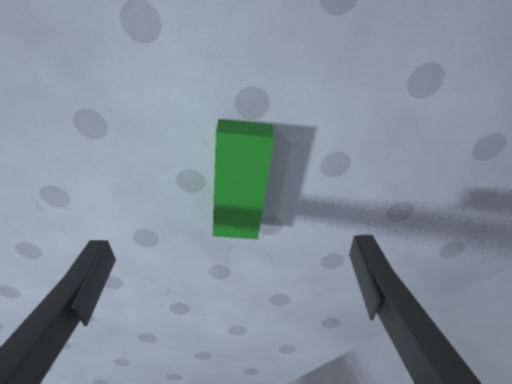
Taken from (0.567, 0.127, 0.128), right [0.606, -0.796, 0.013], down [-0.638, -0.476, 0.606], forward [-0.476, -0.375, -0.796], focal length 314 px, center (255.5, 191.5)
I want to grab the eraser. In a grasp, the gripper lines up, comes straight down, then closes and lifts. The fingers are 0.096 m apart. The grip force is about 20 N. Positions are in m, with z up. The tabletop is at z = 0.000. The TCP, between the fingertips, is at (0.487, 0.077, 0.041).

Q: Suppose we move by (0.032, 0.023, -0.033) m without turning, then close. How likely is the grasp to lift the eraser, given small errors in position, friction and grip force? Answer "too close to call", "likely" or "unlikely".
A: too close to call

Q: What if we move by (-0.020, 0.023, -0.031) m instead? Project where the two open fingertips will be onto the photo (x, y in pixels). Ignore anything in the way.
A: (72, 205) and (271, 201)

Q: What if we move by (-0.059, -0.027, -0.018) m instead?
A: (129, 302) and (297, 299)
